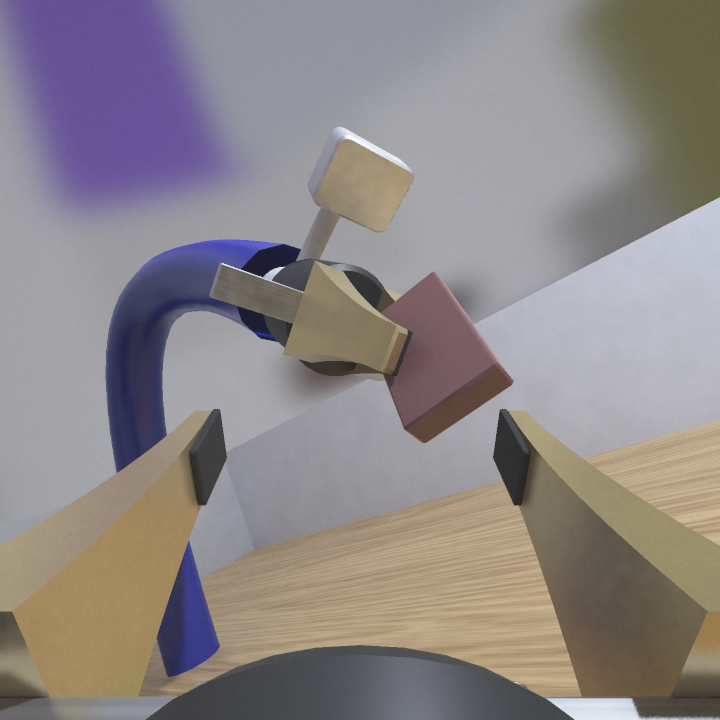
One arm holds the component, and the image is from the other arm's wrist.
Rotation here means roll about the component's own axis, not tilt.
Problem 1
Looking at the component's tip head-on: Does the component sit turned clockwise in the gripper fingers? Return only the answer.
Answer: yes

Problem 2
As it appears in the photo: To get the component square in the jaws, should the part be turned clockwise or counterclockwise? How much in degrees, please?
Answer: counterclockwise, 22°

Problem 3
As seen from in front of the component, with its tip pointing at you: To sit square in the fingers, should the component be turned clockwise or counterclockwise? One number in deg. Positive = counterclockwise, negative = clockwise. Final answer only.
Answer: 22
